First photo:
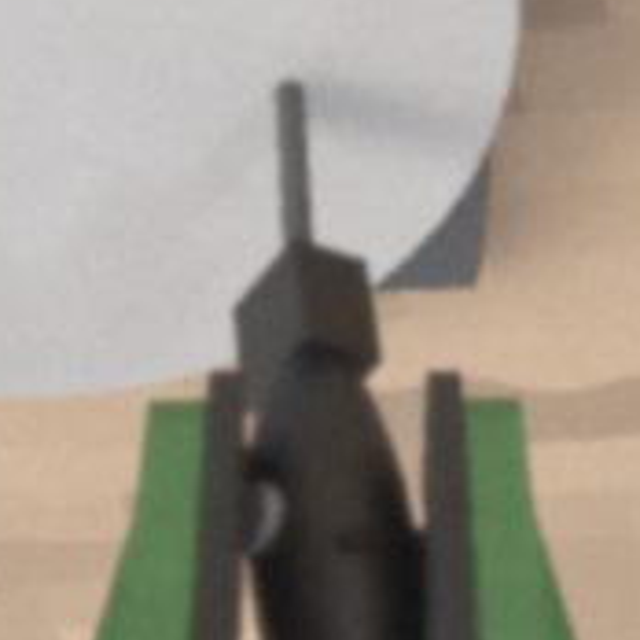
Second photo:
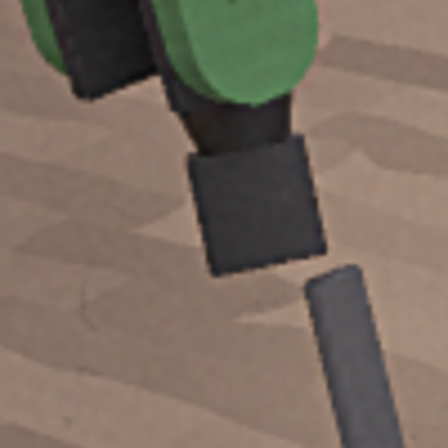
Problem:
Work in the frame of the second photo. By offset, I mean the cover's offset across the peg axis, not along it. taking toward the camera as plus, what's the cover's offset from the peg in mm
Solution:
+3 mm

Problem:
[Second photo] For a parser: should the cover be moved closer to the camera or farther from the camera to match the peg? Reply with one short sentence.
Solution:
It should be moved farther from the camera.

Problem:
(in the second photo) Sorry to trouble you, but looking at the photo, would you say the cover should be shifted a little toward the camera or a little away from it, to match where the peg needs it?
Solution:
away

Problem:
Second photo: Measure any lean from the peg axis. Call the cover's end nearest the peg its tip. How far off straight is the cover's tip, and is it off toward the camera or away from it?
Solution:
5.1°, toward the camera

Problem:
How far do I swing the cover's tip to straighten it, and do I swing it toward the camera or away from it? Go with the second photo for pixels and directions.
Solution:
5.1°, away from the camera

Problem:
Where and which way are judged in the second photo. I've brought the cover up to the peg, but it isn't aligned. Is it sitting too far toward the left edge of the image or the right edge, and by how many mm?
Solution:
The left edge, 5 mm

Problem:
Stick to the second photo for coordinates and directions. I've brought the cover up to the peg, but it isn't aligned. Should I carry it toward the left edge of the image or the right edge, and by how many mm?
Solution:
The right edge, 5 mm
